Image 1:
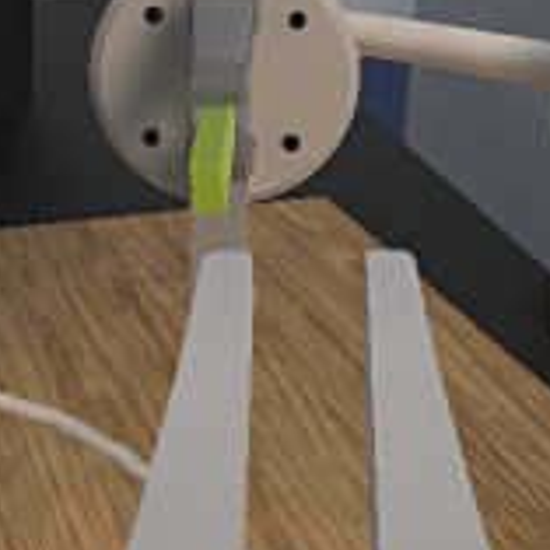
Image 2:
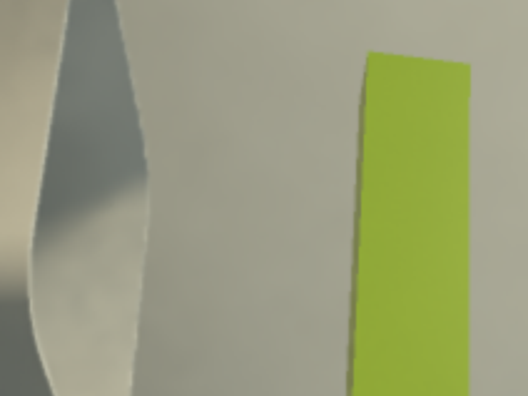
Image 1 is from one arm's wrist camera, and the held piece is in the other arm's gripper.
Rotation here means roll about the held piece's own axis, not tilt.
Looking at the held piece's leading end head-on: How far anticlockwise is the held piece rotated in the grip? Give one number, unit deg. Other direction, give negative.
8
